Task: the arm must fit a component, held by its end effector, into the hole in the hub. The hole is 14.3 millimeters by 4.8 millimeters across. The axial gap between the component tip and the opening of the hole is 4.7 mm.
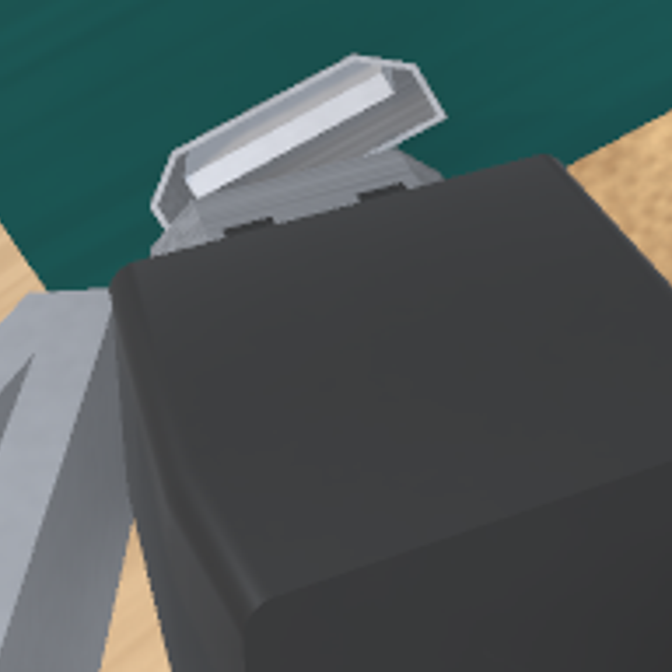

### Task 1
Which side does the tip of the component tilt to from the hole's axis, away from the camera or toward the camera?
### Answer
Away
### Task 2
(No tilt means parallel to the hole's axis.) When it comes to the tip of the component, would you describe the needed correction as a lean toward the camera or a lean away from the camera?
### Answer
Toward
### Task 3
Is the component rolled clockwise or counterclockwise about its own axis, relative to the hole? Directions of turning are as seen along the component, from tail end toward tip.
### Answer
Clockwise
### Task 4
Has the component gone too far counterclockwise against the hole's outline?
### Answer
No
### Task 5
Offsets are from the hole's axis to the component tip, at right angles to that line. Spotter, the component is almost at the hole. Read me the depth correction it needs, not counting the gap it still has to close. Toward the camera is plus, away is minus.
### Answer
+0.7 mm
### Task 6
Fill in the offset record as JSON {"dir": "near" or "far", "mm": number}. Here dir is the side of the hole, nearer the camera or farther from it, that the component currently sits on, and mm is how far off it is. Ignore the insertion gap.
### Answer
{"dir": "far", "mm": 0.7}
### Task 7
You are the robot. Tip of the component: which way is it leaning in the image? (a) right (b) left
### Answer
b
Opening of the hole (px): (289, 145)
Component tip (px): (298, 217)
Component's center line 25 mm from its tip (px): (484, 566)
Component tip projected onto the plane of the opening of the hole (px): (298, 157)
